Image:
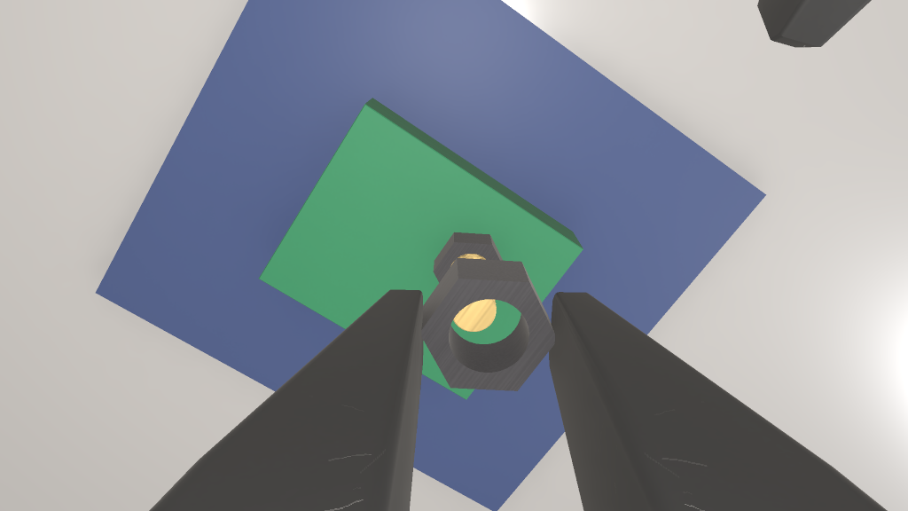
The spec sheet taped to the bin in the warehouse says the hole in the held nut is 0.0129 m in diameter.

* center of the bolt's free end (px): (473, 312)
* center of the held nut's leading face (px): (484, 311)
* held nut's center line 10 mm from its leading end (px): (488, 336)
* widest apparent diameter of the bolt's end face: 45 px
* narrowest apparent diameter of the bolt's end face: 41 px
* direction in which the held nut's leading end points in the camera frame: [-0.02, -0.32, 0.95]
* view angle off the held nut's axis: 24°
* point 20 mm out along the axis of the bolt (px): (476, 348)
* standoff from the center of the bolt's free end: 47 mm
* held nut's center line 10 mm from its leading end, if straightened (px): (487, 336)
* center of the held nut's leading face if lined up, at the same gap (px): (481, 415)
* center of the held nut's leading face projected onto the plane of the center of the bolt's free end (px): (475, 232)
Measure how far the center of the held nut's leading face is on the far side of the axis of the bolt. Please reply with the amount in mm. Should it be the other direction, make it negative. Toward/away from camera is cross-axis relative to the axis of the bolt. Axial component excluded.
-21
